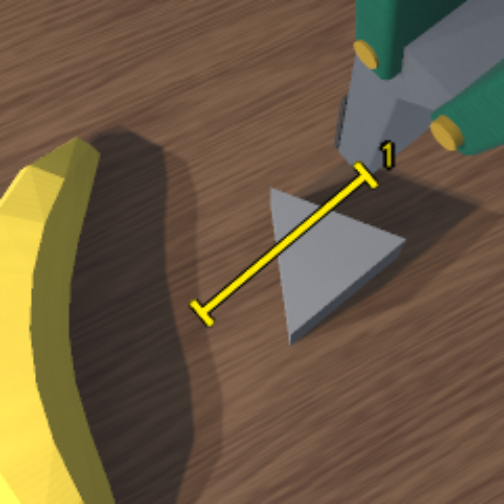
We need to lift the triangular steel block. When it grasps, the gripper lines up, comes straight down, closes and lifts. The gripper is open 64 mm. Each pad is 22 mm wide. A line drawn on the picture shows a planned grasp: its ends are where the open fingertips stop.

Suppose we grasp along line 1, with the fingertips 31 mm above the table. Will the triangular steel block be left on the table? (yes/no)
yes
